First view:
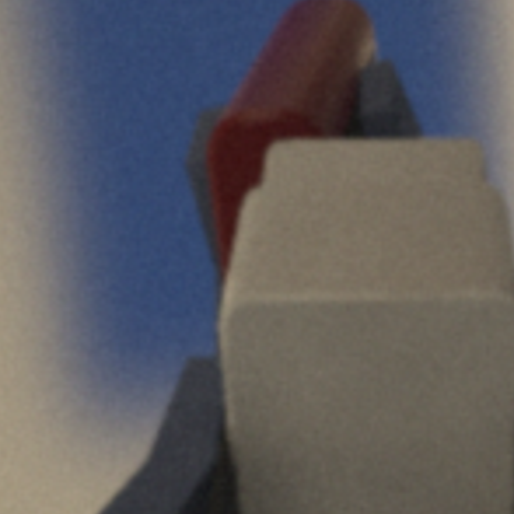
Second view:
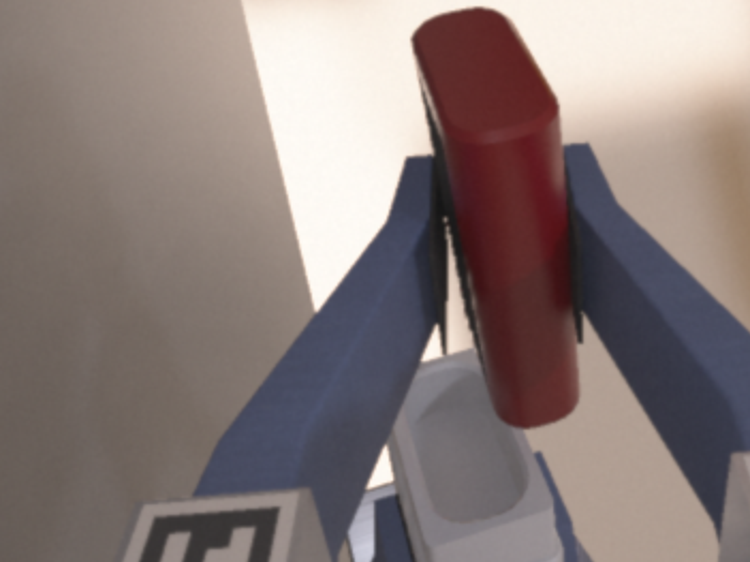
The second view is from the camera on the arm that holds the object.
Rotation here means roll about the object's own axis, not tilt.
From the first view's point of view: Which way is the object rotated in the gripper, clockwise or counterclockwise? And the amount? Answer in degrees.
Clockwise, 12°

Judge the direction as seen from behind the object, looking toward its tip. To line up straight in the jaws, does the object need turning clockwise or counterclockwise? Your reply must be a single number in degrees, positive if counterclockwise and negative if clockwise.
-12

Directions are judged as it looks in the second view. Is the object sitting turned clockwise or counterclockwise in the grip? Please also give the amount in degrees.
Counterclockwise, 12°

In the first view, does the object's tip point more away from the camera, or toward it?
Toward
